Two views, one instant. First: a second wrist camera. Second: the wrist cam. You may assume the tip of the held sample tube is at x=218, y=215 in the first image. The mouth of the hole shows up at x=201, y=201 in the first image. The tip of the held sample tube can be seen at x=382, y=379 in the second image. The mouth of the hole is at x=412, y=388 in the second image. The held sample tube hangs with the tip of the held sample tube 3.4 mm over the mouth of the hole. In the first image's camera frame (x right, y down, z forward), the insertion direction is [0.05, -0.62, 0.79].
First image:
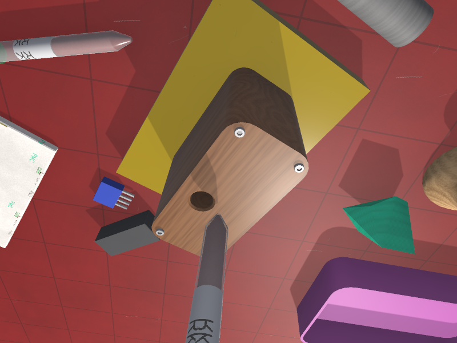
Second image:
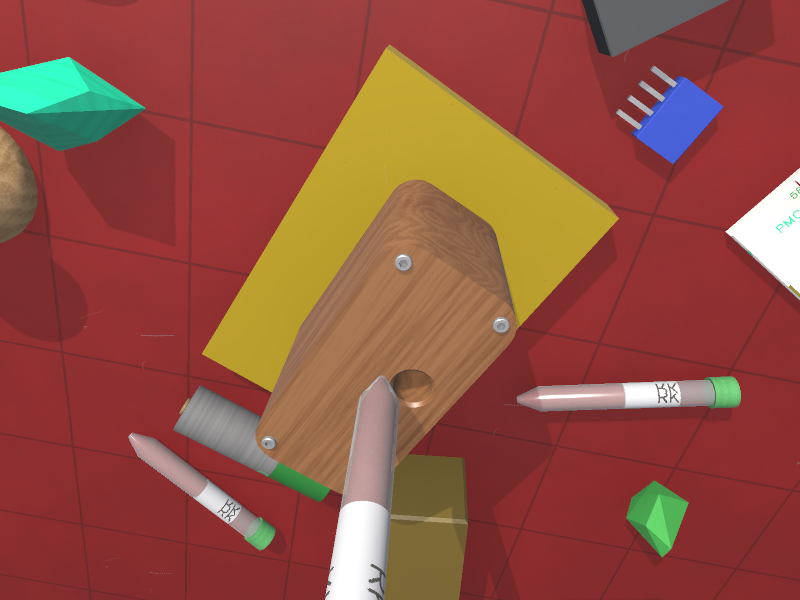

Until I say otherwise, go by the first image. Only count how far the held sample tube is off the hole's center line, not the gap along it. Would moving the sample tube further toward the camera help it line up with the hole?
Yes

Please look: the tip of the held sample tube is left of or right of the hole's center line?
Right
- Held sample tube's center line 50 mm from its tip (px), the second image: x=360, y=556

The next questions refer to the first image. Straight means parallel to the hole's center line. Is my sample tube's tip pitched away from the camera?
Yes.

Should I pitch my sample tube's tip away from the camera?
No.
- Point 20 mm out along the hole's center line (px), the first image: x=195, y=235
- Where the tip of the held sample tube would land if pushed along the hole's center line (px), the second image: x=383, y=371
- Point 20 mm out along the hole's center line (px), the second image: x=408, y=439
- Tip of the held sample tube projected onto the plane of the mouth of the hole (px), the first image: x=218, y=210

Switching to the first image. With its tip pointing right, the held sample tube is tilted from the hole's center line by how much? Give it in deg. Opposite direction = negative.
1
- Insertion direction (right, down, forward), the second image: [0.06, -0.47, 0.88]
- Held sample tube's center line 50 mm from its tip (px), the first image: x=205, y=316
